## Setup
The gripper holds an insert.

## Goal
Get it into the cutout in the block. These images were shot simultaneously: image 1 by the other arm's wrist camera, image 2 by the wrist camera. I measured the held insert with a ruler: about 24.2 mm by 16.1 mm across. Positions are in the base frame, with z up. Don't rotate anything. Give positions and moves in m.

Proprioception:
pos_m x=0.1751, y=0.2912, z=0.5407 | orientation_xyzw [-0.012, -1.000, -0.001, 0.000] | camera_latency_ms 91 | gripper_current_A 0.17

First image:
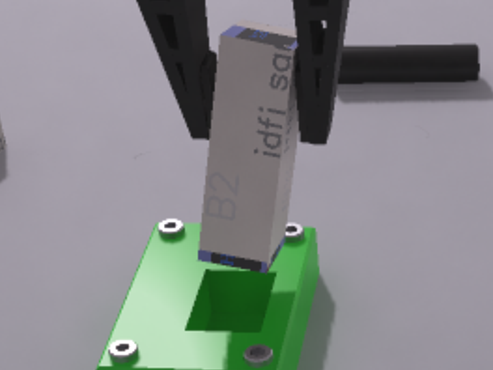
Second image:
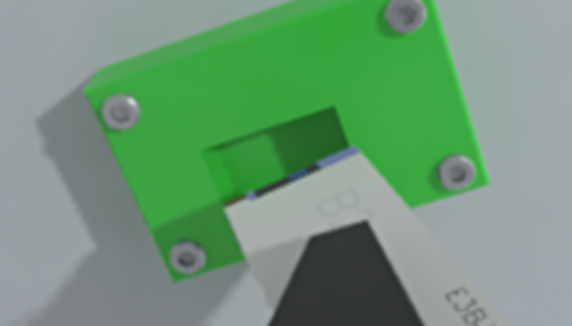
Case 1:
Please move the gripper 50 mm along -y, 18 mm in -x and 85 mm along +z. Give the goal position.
x=0.1571, y=0.2412, z=0.6257
